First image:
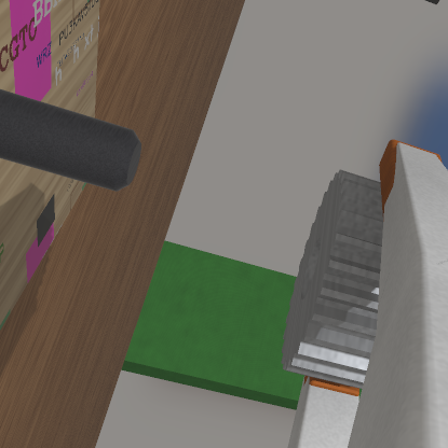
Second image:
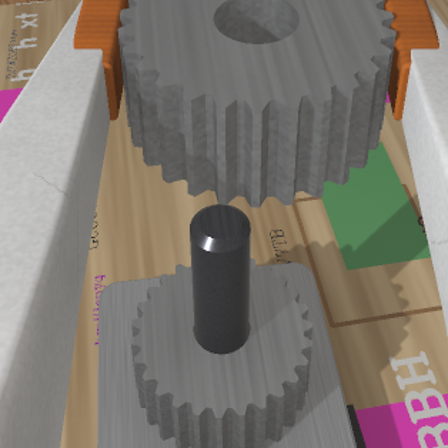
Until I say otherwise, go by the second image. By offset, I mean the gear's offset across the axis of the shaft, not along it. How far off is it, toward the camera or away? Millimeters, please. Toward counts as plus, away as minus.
+10.4 mm

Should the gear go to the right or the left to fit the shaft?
It should go to the left.
